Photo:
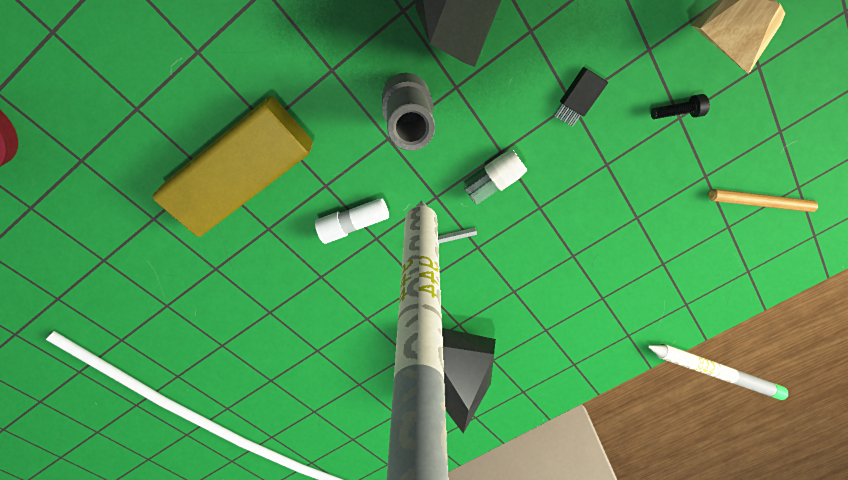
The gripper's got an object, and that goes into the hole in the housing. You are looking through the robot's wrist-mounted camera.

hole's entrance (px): [411, 128]
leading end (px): [421, 202]
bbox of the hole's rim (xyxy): [396, 112, 426, 142]
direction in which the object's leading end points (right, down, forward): [0.00, -0.53, 0.85]
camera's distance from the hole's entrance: 20.8 cm
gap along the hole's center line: 43.9 mm
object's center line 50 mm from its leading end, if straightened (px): [435, 286]
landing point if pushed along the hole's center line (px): [414, 156]
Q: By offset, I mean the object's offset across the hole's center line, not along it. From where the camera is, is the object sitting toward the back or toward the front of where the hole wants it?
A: back
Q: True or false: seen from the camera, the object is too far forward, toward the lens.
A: False
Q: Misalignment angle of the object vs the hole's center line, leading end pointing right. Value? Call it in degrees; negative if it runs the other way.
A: 5
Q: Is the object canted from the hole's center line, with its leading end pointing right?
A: yes
